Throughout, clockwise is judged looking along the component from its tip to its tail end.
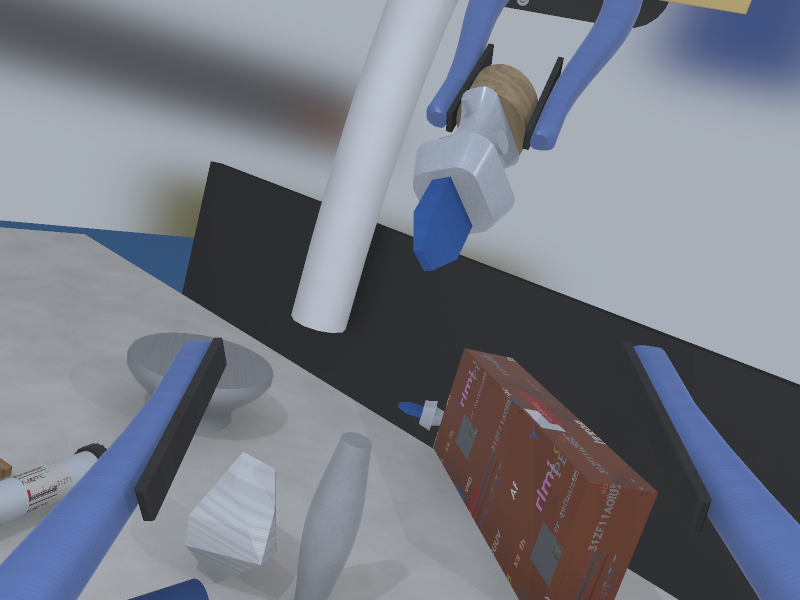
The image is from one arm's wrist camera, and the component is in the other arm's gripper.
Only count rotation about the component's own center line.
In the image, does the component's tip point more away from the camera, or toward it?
toward
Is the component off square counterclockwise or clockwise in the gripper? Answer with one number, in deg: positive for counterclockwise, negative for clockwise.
27
